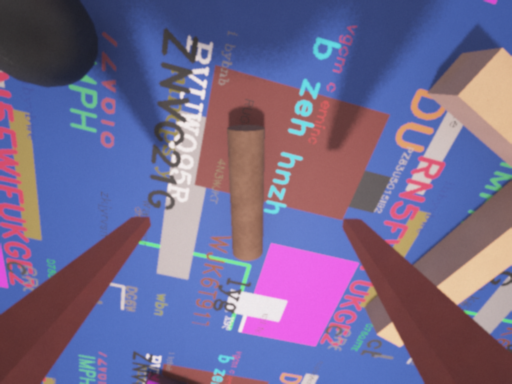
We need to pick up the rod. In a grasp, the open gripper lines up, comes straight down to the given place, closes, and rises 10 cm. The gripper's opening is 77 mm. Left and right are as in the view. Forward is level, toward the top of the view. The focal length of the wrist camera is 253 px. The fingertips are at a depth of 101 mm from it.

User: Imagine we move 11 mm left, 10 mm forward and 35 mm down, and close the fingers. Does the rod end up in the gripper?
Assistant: Yes

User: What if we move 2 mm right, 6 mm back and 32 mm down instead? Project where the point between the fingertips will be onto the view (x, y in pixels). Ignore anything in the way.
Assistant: [253, 200]

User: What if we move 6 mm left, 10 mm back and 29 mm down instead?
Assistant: [238, 210]

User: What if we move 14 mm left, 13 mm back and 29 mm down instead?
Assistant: [222, 215]

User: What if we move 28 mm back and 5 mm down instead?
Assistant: [247, 268]

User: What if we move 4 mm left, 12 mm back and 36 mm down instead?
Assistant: [243, 207]

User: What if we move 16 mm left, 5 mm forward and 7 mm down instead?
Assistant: [208, 201]
